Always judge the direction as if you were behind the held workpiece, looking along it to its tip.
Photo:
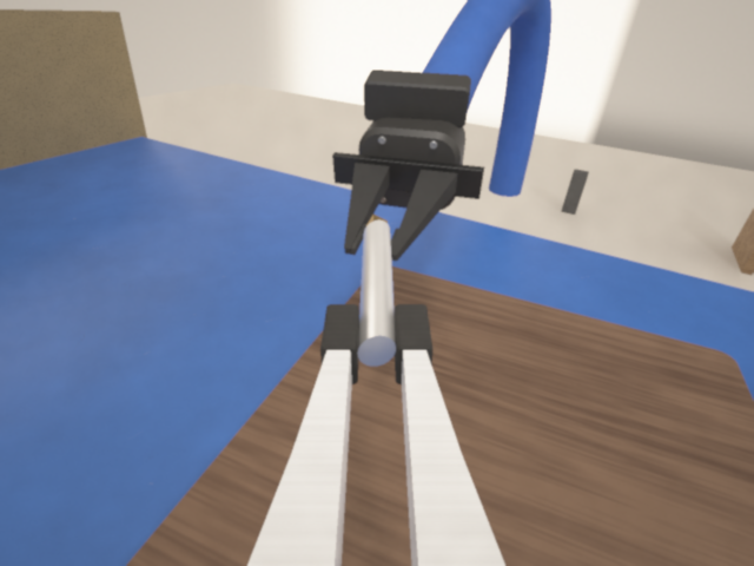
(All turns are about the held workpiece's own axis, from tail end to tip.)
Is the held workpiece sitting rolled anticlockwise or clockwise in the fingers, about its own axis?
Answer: clockwise
